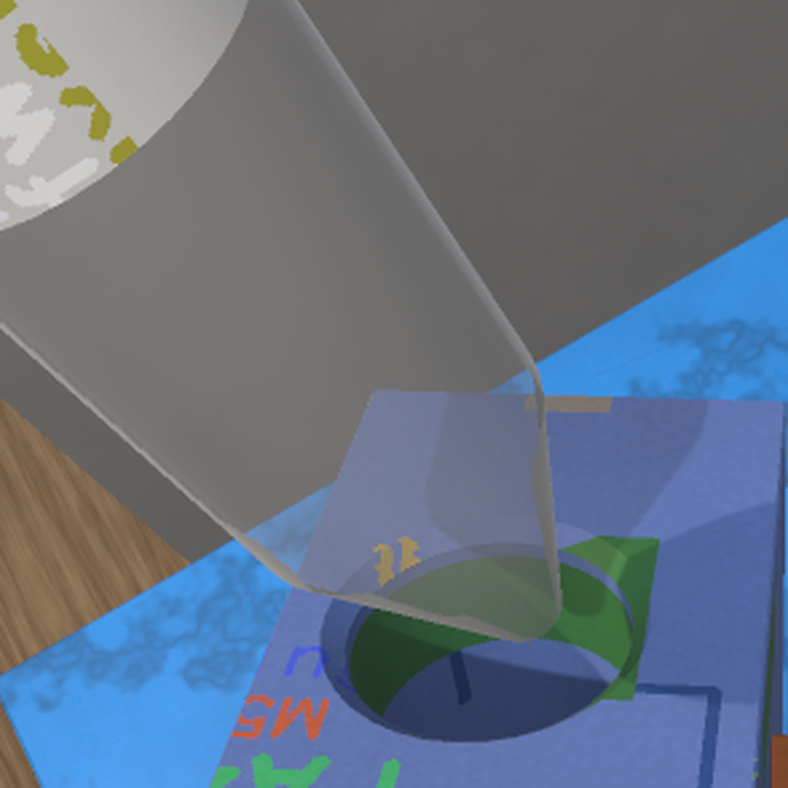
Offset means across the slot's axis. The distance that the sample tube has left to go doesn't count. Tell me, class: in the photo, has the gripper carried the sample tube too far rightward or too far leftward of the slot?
It has carried it too far rightward.
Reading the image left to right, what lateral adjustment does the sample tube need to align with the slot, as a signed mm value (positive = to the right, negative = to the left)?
-3.6 mm
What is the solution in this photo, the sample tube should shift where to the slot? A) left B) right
A
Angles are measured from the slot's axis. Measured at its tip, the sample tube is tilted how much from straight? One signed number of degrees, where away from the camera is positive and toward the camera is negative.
+9.4°
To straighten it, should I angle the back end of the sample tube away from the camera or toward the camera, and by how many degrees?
Away from the camera, 9.4 degrees
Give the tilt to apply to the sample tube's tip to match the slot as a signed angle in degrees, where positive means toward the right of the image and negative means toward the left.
-20.9°
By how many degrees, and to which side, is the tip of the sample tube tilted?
20.9° to the right
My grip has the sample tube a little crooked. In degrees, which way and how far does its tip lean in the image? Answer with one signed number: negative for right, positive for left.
-20.9°
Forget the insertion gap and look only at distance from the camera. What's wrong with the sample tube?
Too close to the camera.
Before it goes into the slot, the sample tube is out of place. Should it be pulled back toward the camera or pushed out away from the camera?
Pushed out
